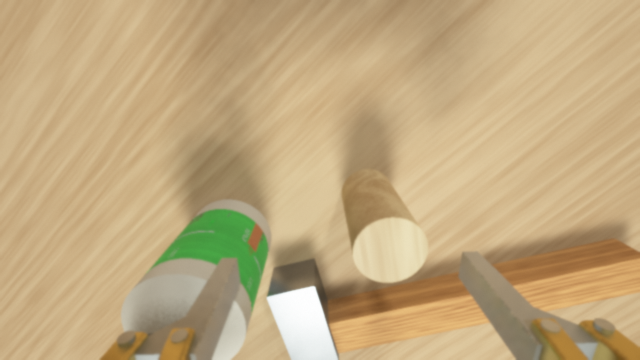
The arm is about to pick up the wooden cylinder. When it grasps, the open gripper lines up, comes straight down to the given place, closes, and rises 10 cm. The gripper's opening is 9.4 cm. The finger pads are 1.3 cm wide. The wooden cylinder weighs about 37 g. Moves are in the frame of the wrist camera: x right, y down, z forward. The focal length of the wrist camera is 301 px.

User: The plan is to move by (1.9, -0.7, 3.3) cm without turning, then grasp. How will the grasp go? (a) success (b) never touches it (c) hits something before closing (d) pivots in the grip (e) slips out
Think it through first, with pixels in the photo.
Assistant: Open fingertips: (291, 239) and (467, 234)
Their height above the table: 4.5 cm
Way in: clear.
The fingers overlap it by 2.5 cm from their tips.
Width at the pads: 3.2 cm
Once gripped, the pads press on it about 5° from head-on.
Weight: about 37 g
Center of mass: (376, 216), 0.8 cm horizontally from the middle of where it's gripped
The pads can hold that.
Answer: a
